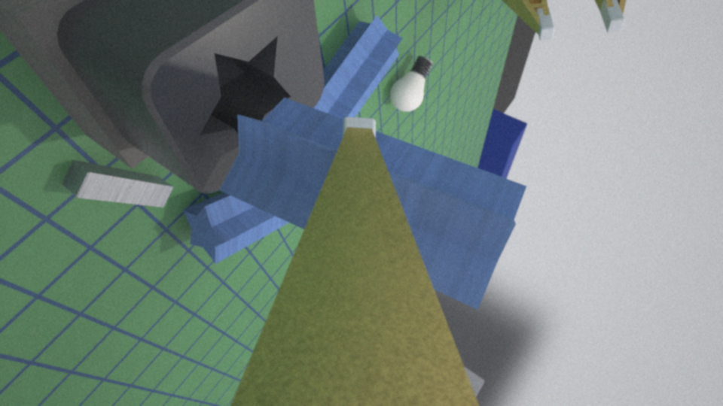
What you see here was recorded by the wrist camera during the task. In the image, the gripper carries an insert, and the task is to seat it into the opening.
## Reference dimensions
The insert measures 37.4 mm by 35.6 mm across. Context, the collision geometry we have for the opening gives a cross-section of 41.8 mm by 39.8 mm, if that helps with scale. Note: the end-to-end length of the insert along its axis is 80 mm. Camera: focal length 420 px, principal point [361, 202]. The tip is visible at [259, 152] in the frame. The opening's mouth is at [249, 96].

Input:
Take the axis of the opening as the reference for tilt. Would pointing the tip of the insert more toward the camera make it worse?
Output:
Yes

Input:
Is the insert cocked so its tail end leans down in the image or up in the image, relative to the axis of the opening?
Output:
up

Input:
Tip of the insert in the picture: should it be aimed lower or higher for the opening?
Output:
higher

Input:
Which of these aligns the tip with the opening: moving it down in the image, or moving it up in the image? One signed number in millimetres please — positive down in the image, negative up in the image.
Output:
-14.3

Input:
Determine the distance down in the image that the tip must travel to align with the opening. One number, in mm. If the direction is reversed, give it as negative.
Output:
-14.3

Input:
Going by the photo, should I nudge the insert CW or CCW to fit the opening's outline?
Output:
Nudge it 8° CCW.
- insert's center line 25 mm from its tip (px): [325, 179]
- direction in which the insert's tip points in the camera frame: [-0.89, -0.37, 0.28]
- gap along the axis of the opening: 14.5 mm
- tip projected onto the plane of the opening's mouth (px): [228, 133]
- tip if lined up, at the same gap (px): [281, 113]
